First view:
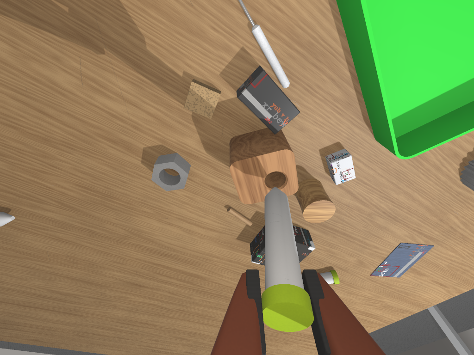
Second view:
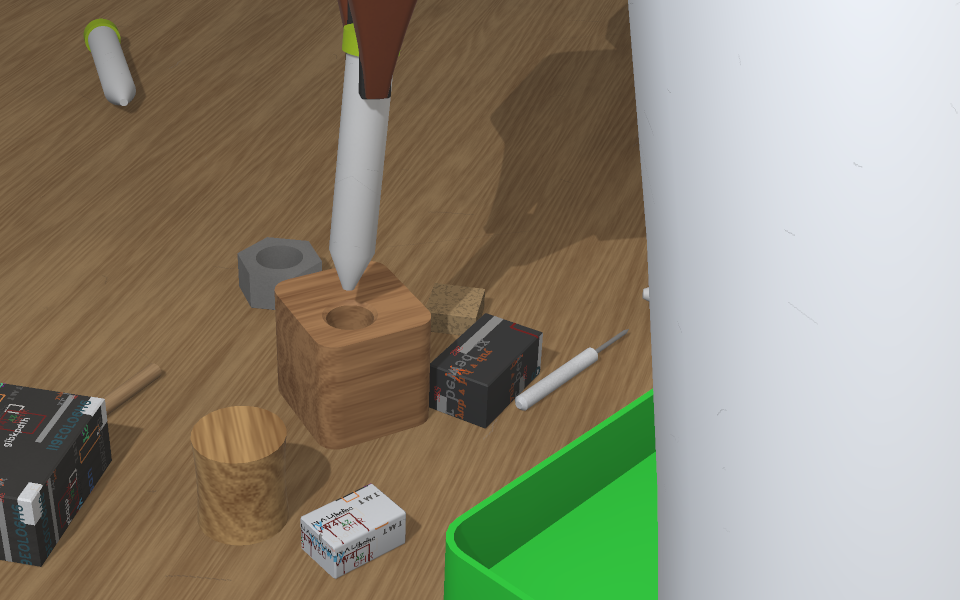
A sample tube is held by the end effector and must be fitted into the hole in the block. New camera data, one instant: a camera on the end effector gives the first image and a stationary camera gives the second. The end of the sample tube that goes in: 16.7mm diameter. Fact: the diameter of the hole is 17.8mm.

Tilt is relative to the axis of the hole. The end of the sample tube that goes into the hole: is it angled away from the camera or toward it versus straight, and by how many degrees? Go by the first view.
Away from the camera, 9°
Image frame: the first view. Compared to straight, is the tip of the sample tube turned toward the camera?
No
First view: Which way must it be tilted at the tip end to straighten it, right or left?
left
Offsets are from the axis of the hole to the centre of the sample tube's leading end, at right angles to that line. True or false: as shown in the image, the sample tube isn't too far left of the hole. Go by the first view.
False
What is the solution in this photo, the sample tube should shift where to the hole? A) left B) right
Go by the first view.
B
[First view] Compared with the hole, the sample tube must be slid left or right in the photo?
Right
